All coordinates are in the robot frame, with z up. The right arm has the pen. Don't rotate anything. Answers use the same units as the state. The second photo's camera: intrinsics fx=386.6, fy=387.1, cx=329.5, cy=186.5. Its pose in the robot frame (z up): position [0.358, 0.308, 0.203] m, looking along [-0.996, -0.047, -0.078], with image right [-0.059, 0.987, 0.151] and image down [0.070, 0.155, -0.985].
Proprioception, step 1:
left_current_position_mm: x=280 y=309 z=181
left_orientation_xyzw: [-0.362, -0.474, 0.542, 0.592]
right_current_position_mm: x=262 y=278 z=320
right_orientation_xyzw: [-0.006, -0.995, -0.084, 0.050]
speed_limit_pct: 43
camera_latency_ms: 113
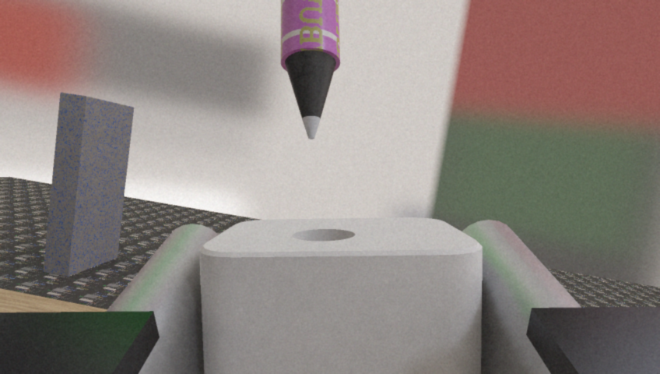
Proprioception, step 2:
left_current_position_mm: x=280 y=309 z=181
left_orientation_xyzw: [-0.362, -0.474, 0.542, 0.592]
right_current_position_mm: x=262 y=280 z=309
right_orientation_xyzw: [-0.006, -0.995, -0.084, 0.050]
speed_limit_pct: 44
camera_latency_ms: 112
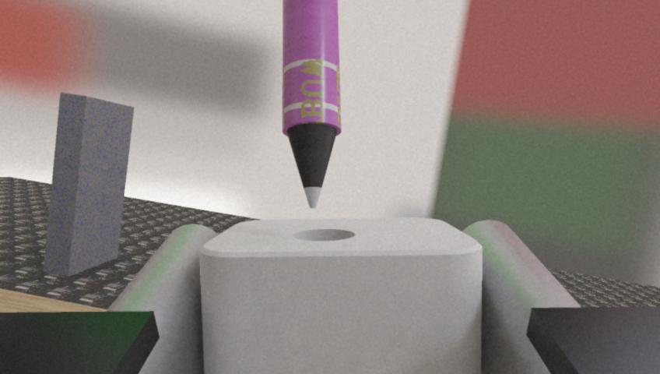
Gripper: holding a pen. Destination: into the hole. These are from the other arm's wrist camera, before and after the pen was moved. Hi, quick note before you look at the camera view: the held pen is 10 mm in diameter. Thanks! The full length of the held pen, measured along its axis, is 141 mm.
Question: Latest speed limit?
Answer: 44%
